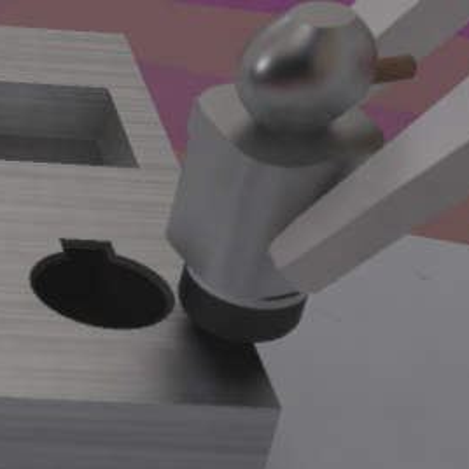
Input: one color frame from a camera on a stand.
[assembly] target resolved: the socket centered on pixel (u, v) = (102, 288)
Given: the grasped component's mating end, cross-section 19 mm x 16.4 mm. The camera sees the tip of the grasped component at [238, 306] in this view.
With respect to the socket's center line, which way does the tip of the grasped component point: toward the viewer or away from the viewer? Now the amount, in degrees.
Away, 4°
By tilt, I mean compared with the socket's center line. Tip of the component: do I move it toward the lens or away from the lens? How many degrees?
Toward the lens, 4°
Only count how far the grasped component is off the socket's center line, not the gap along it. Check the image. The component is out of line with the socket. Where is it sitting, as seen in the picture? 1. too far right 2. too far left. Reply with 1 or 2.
1
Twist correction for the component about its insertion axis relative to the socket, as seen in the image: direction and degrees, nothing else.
clockwise 20°
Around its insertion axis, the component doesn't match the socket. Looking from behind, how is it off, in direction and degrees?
Counter-clockwise by 20°
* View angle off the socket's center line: 60°
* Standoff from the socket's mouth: 2.1 mm
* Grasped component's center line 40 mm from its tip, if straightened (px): [313, 23]
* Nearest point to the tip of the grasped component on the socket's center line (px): [105, 274]
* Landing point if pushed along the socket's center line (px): [234, 320]
